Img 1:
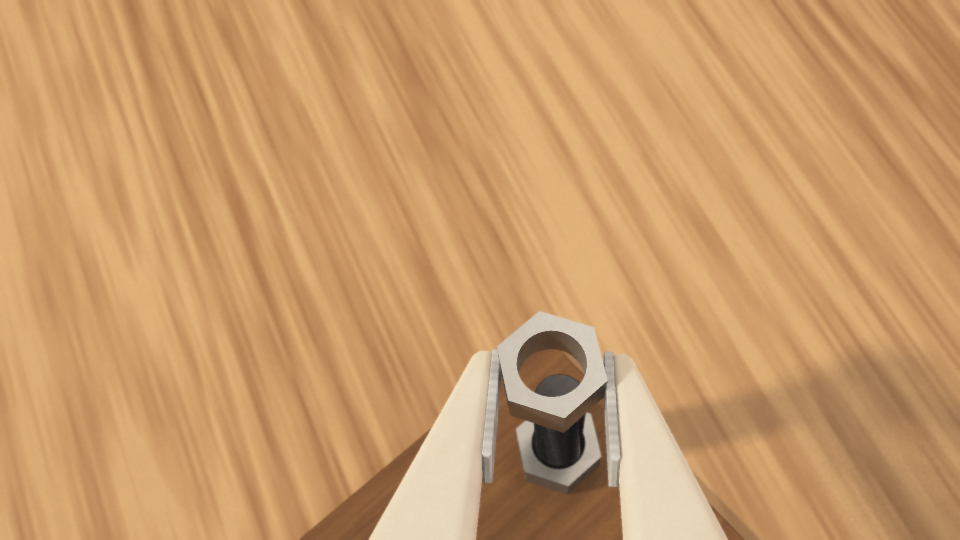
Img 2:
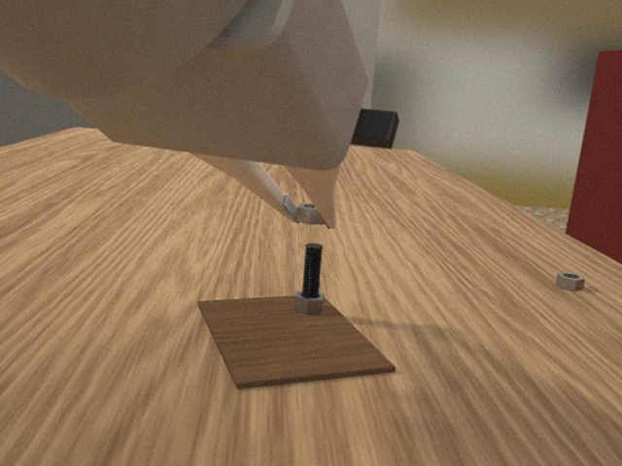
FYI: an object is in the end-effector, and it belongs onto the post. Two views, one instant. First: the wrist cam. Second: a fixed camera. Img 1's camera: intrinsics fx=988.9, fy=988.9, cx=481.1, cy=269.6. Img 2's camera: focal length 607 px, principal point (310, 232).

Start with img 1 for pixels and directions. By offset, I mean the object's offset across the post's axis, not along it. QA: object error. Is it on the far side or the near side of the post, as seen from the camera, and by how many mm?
Near side, 1.0 mm
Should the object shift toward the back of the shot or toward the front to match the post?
Toward the back
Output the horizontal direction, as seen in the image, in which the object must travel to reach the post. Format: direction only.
right
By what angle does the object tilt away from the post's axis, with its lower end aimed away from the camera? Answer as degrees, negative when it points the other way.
0
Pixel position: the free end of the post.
(560, 398)
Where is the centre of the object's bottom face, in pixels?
(551, 380)
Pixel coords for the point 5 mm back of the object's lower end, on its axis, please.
(551, 368)
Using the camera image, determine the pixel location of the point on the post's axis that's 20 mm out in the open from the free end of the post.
(562, 349)
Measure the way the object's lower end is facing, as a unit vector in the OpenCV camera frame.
[0.06, 0.42, 0.90]
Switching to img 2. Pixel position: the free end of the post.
(314, 245)
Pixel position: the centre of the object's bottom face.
(312, 221)
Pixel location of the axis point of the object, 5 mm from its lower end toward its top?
(313, 210)
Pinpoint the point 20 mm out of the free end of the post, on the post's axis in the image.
(317, 201)
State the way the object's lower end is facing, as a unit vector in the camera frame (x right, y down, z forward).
[-0.07, 0.97, 0.25]
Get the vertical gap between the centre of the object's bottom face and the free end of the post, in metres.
0.0110 m
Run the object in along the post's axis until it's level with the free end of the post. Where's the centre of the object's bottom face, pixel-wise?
(310, 245)
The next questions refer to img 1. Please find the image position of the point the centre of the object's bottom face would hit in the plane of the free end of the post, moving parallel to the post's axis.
(551, 405)
